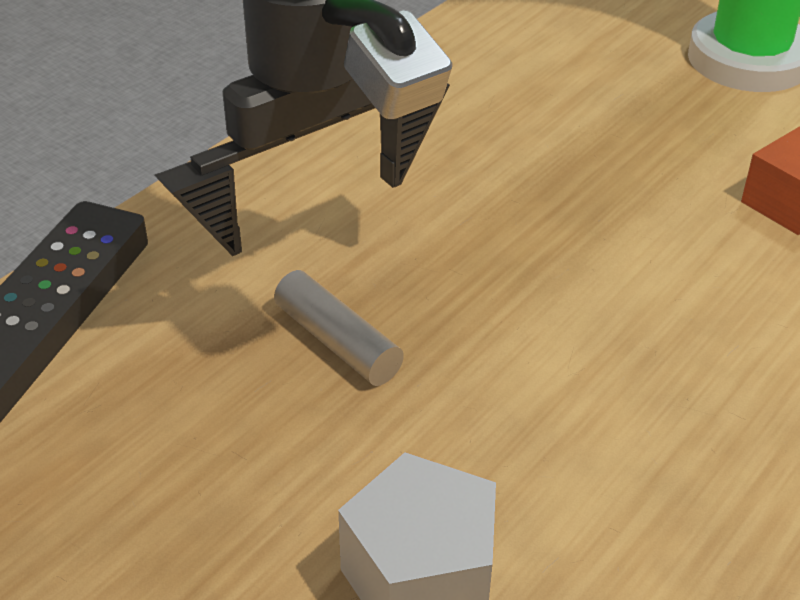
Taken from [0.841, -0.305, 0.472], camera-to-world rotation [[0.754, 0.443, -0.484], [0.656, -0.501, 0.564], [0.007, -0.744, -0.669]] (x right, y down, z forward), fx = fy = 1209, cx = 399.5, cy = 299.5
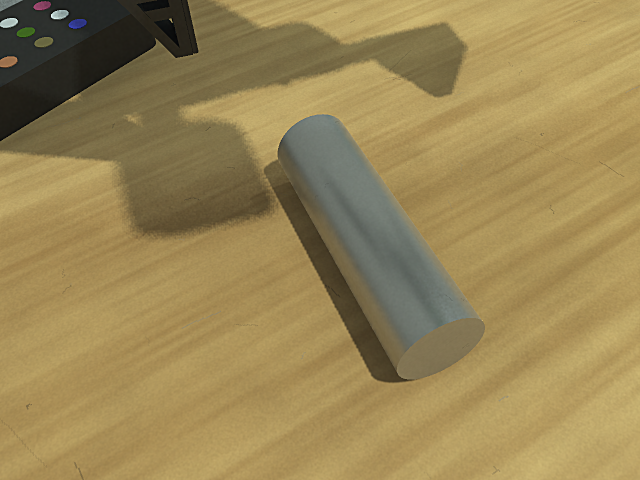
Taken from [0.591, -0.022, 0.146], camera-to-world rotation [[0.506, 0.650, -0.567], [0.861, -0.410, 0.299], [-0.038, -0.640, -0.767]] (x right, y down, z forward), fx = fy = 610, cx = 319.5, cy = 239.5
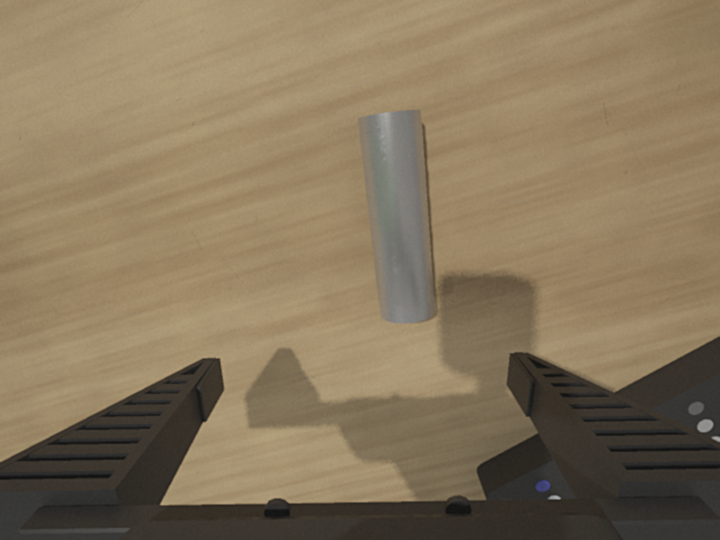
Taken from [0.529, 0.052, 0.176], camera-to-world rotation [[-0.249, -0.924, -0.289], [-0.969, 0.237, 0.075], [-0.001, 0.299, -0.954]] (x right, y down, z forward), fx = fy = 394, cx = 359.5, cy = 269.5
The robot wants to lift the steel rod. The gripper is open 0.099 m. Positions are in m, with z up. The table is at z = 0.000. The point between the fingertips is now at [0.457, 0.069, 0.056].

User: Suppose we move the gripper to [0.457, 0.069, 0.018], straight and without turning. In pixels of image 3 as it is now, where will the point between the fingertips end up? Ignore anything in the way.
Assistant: [363, 323]

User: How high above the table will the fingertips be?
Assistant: 0.018 m

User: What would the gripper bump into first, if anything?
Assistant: Nothing

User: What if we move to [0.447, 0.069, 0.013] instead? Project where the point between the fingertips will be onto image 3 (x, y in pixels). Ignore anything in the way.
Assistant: [368, 338]

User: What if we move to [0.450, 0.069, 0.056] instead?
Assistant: [369, 386]

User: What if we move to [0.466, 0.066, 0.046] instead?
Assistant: [365, 332]

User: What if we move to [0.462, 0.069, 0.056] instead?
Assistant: [361, 358]
